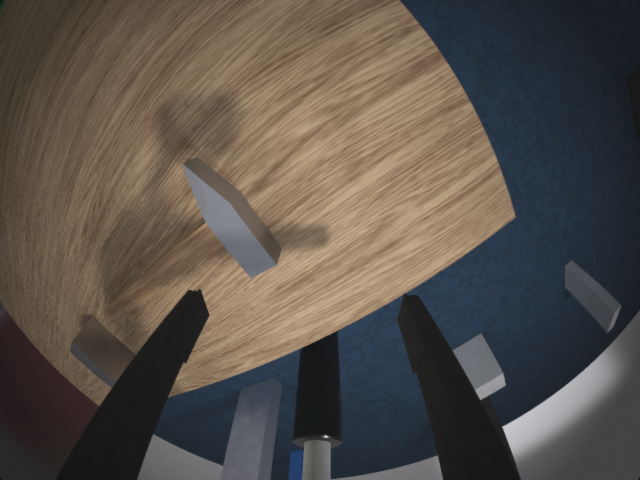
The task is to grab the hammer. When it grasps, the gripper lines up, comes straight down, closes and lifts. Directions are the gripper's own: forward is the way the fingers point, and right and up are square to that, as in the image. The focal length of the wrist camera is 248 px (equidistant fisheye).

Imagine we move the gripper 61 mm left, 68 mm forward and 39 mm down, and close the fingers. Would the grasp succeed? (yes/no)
no
